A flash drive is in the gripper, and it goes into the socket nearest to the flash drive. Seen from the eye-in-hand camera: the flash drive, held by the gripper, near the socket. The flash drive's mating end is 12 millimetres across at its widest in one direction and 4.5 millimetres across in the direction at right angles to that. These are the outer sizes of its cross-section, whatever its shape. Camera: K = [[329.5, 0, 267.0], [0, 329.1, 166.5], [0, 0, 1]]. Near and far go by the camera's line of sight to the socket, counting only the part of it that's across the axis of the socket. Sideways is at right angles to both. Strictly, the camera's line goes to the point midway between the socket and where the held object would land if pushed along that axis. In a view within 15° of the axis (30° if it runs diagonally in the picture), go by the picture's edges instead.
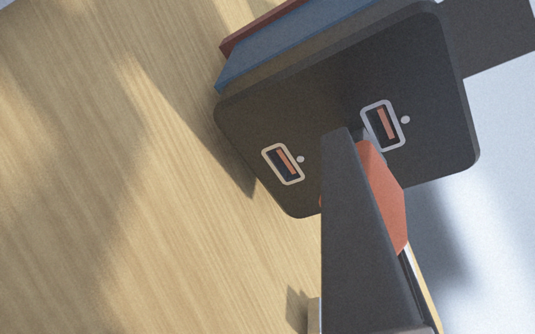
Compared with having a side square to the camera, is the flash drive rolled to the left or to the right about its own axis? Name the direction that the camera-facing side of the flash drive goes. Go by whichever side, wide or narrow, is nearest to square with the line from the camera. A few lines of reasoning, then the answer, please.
Across its leading end, its midline runs from (359, 151) to (375, 144)
Square to the camera, that would run from (358, 147) to (376, 148)
So it's rolled about 32° to the left
Answer: Left

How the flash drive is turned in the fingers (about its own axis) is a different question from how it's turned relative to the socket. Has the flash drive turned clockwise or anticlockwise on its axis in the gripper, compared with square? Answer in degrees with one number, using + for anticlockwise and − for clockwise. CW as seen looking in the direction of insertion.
12

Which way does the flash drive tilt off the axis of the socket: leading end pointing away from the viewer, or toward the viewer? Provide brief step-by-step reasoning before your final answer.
Leading end at (367, 147)
10 mm back along its center line: (366, 169)
If it were straight, that would be at (372, 173)
The difference has a component of 4.3 px toward the viewer
At about 3.21 px/mm, that's 4.3 / 3.21 = 1.3 mm
Its tail end leans asin(1.3 / 10) = 7° that way, so its leading end points away from the viewer
Answer: Away

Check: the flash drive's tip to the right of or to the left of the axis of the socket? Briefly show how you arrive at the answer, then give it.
Leading end at (367, 147), socket at (383, 127)
Gap along the axis ≈ 1.2 mm
Pushed straight in, it lands at (367, 145)
Its miss has a component of 19.5 px to the left
Scale that way ≈ 4.15 px/mm
Offset = 19.5 / 4.15 = 4.7 mm
Answer: Left

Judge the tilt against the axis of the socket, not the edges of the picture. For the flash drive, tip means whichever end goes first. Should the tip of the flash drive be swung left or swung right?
It should be swung left.

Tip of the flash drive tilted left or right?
Right

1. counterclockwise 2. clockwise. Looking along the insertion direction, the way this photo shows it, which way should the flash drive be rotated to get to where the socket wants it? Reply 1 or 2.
2

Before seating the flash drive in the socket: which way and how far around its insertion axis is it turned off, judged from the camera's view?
counterclockwise 9°

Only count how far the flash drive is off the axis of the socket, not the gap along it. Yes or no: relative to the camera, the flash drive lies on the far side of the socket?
Yes

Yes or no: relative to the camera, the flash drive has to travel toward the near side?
Yes
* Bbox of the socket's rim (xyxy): [364, 103, 401, 149]
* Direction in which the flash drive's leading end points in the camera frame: [0.27, -0.56, 0.78]
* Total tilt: 10°
